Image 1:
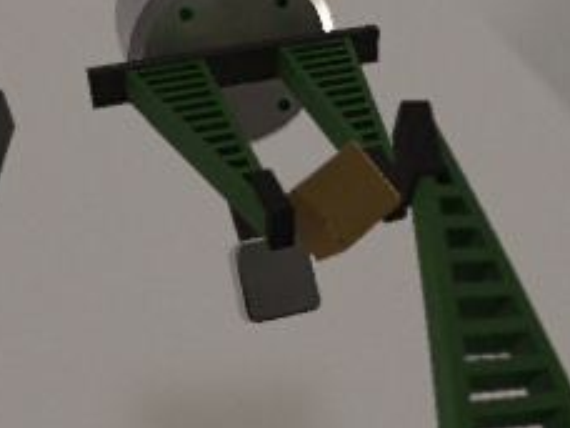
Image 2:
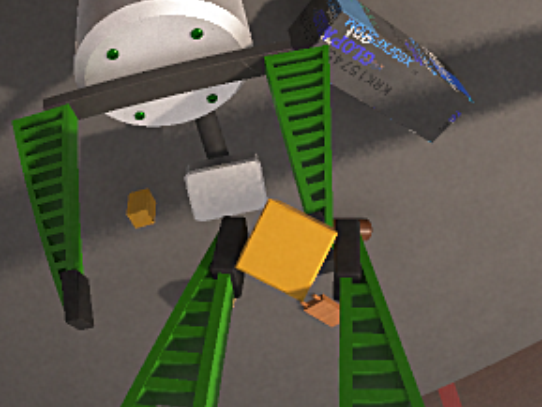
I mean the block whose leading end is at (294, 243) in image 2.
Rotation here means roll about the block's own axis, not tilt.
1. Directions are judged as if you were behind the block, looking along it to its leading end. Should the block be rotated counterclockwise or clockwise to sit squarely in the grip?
Counterclockwise
